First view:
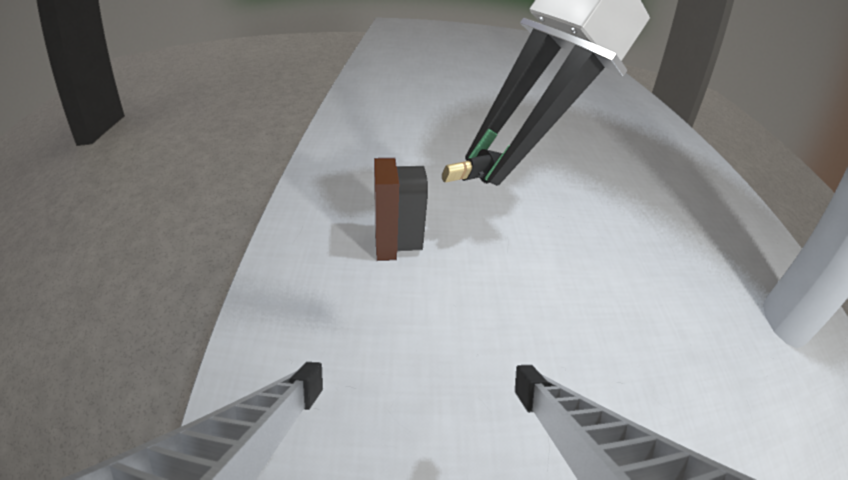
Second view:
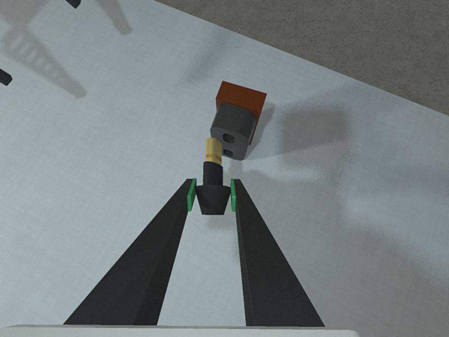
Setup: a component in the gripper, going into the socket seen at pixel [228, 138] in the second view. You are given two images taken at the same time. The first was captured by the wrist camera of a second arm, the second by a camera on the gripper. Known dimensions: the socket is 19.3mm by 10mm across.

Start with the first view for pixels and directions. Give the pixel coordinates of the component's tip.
(445, 174)
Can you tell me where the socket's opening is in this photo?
(424, 190)
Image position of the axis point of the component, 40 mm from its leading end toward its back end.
(490, 165)
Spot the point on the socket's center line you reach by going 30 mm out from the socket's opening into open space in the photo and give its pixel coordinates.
(462, 190)
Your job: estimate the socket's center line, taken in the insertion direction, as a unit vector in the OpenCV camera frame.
[-0.99, 0.04, -0.14]
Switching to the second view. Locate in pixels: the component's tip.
(214, 141)
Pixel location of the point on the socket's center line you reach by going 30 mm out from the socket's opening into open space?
(216, 172)
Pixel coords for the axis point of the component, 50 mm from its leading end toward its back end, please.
(212, 210)
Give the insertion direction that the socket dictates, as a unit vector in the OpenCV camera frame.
[0.32, -0.92, 0.21]
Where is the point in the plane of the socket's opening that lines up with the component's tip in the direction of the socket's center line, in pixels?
(219, 126)
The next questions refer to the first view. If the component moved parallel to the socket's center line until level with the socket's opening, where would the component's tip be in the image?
(427, 174)
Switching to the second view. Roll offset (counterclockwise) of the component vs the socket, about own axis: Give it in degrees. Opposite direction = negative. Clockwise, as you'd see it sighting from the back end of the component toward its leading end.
+22
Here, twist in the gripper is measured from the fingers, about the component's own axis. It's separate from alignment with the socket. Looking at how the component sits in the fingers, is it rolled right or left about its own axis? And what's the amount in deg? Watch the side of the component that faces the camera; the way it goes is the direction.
Left, 22°
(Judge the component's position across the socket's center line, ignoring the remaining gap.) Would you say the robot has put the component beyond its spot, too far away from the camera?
No
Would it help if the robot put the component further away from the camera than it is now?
Yes
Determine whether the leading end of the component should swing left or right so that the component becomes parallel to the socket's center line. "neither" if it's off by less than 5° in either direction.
Right
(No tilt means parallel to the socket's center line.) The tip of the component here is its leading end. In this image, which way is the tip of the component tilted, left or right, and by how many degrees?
Left, 18 degrees
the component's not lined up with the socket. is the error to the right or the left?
to the left
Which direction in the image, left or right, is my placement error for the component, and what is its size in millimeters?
Left, 10 mm
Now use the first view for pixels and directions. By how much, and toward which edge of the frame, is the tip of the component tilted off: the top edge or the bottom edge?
10° toward the bottom edge
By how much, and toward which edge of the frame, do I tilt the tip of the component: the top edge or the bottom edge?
10° toward the top edge
